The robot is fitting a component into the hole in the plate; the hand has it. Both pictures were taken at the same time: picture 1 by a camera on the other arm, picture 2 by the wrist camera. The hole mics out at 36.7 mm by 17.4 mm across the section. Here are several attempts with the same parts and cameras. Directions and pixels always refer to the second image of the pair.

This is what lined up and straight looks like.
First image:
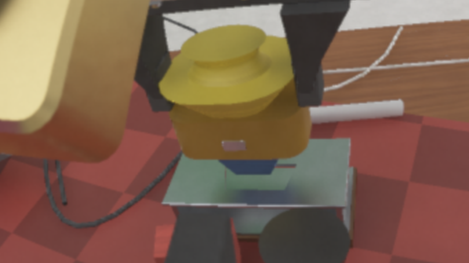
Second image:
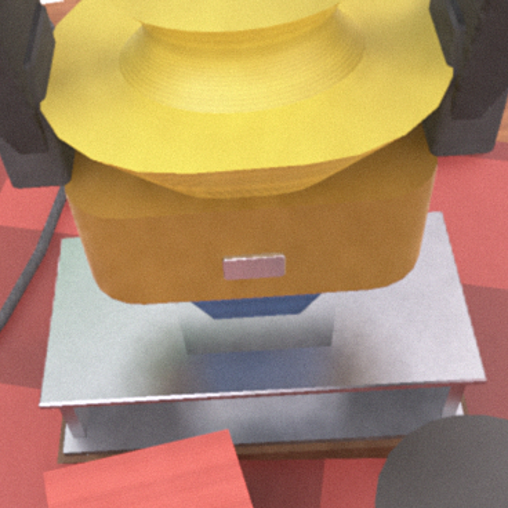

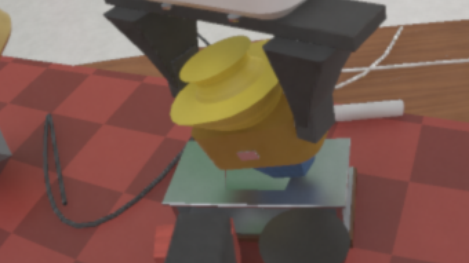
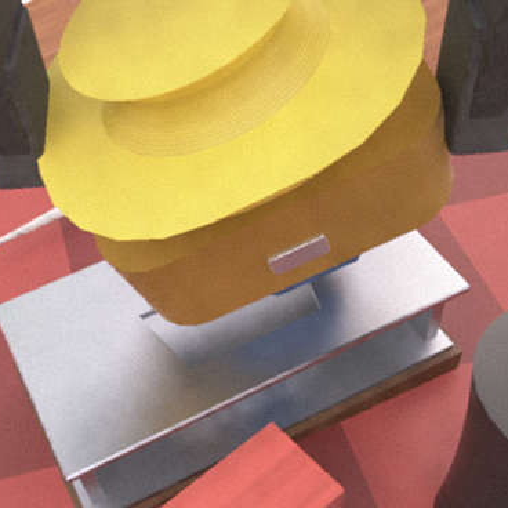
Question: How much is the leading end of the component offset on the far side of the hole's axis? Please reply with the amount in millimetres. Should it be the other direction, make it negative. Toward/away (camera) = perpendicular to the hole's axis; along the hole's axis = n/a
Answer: 9
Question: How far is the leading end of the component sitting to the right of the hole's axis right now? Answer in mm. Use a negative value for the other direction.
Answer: 15
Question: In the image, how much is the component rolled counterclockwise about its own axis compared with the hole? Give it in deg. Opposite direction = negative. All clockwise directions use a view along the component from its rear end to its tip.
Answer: -13.0

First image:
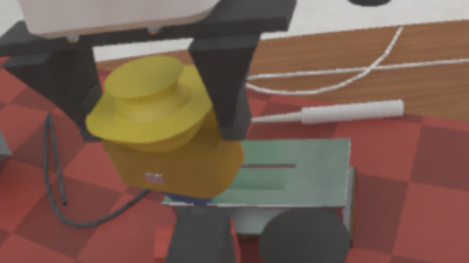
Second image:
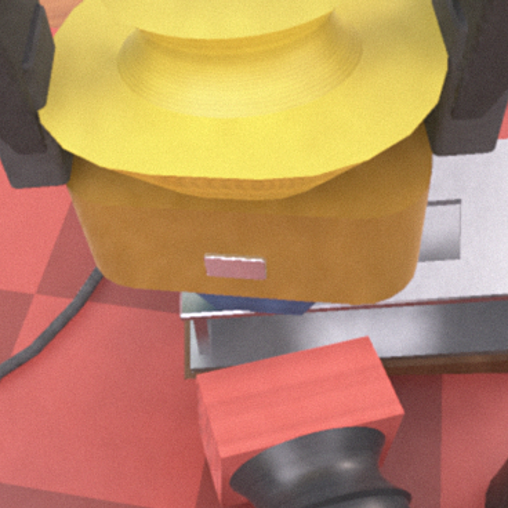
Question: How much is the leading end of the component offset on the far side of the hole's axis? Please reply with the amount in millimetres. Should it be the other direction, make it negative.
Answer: -21
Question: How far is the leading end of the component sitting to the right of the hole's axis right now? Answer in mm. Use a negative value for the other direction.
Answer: -25
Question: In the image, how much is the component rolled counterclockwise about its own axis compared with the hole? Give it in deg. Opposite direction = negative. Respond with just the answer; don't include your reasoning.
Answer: -11.6

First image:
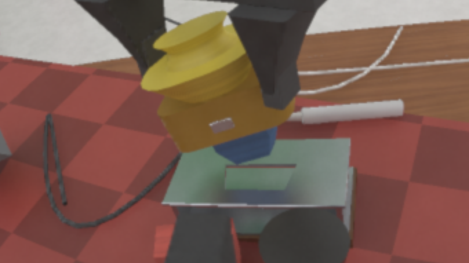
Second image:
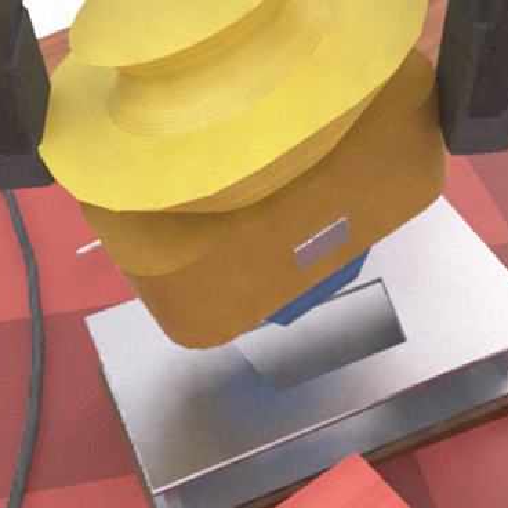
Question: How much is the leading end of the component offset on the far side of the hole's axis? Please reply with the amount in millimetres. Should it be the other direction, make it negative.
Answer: 5
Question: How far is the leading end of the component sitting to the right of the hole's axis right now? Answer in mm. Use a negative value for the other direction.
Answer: -3
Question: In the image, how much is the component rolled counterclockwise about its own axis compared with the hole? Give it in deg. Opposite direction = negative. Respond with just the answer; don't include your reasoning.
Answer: 6.3
